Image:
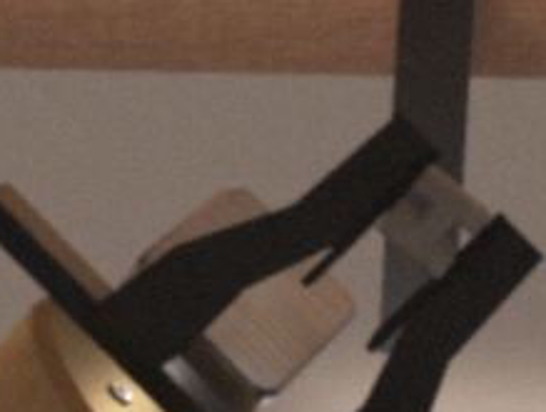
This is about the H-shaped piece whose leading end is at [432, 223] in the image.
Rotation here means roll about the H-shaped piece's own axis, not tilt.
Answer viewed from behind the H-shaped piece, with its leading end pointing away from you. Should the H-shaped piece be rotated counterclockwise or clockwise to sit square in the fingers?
Counterclockwise
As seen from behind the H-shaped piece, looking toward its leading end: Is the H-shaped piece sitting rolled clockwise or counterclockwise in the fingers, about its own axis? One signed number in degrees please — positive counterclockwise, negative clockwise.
-5
